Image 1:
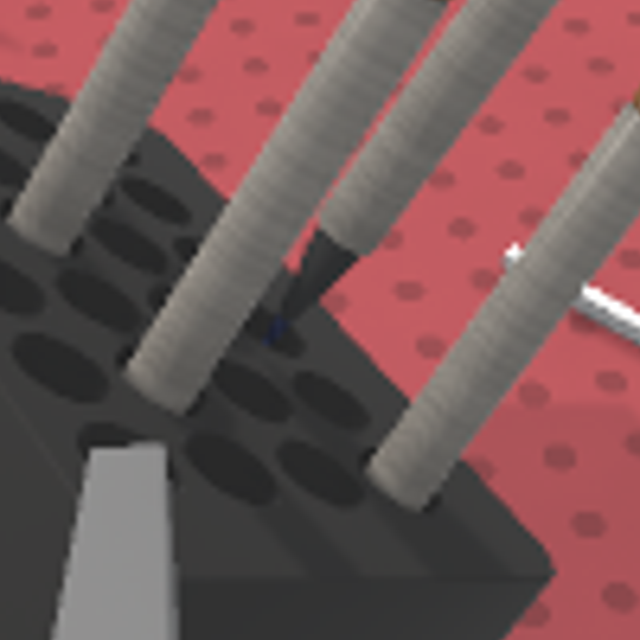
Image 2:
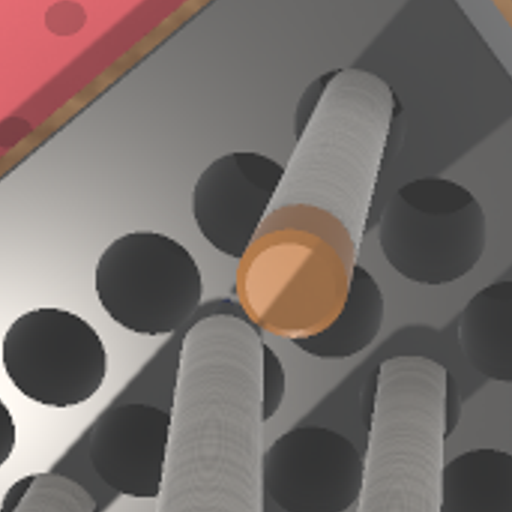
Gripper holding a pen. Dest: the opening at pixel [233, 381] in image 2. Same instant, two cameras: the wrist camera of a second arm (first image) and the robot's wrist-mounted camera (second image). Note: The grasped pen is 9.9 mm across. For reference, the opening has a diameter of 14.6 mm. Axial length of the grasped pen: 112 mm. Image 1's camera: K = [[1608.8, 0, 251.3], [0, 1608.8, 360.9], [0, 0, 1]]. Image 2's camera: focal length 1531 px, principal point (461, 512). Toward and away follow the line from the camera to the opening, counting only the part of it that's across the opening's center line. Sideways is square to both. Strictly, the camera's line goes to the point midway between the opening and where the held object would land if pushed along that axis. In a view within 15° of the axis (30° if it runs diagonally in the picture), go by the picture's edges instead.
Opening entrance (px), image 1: (188, 315)
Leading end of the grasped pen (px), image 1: (265, 344)

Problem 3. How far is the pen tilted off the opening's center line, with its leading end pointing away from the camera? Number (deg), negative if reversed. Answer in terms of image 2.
3

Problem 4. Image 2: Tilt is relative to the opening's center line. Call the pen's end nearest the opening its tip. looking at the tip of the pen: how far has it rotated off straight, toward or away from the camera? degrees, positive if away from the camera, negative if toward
+3°

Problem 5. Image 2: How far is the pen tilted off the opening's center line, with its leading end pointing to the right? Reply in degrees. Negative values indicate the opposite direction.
-6

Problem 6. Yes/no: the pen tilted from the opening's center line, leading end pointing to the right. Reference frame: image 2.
No
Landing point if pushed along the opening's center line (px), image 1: (259, 353)

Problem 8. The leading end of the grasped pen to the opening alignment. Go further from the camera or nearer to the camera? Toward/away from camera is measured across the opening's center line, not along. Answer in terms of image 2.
Further

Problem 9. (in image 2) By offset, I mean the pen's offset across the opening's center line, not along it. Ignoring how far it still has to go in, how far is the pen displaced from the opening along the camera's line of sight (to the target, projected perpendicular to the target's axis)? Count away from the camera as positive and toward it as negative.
-11.2 mm
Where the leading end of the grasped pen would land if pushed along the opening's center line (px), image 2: (229, 296)
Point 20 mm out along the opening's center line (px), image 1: (257, 206)
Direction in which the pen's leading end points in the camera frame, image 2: [-0.11, -0.42, 0.90]
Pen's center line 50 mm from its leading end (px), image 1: (456, 79)
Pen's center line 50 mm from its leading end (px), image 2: (215, 436)
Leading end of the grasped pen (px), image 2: (227, 300)
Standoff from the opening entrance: 1.9 mm

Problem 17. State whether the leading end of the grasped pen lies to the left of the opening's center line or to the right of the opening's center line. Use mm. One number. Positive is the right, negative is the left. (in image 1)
12.1

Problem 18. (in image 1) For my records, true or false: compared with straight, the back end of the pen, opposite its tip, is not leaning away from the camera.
True

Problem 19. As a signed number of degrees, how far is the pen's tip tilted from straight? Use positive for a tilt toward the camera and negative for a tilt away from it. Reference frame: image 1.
-7°
